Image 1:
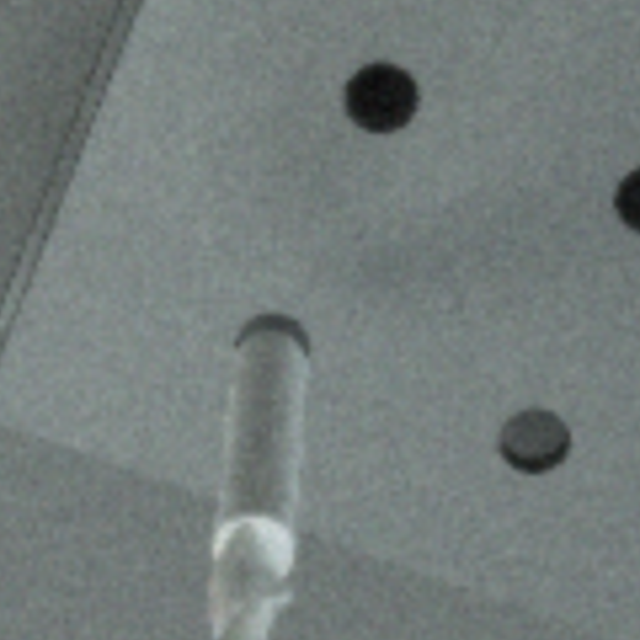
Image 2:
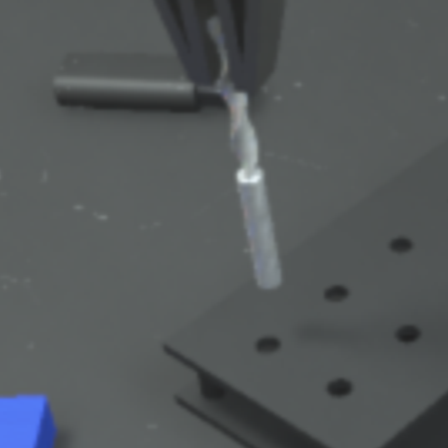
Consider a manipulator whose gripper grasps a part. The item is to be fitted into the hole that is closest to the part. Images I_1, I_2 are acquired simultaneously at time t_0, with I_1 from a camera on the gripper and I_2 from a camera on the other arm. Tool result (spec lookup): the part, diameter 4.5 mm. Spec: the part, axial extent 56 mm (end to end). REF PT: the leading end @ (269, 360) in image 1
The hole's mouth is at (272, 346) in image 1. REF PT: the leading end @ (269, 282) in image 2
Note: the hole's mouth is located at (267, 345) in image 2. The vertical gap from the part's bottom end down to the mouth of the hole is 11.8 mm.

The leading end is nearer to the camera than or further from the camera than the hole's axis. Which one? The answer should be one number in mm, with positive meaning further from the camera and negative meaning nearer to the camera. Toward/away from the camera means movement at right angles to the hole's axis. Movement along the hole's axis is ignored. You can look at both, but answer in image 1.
-4.6
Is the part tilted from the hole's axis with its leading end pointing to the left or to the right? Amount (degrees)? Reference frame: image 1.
Right, 1°
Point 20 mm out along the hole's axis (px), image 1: (268, 487)
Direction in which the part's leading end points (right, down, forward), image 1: [0.05, -0.48, 0.88]
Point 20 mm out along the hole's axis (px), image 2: (254, 264)
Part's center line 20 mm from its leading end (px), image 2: (253, 196)
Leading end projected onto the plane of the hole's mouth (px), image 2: (277, 329)
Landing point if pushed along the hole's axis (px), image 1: (272, 282)
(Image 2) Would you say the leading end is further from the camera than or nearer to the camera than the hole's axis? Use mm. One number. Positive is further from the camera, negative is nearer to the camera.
4.0
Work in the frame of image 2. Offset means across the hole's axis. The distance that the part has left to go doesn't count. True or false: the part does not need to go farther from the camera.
True
